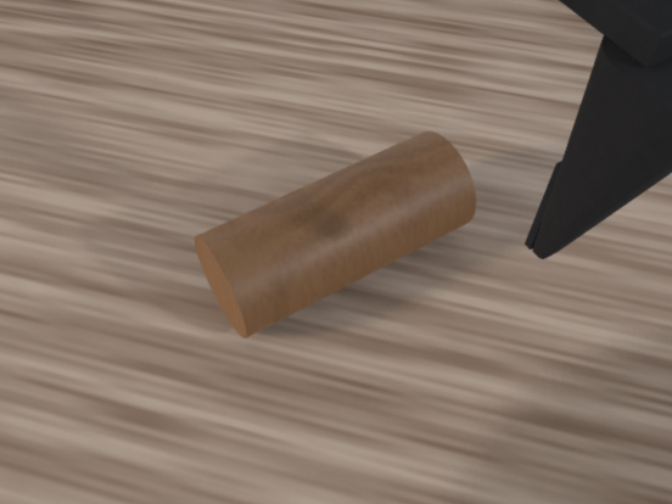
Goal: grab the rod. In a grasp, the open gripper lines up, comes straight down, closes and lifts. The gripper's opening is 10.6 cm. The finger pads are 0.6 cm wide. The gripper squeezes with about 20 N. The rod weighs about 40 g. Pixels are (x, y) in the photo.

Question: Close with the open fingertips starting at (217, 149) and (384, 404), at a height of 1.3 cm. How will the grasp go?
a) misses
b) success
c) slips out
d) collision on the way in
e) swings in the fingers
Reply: b
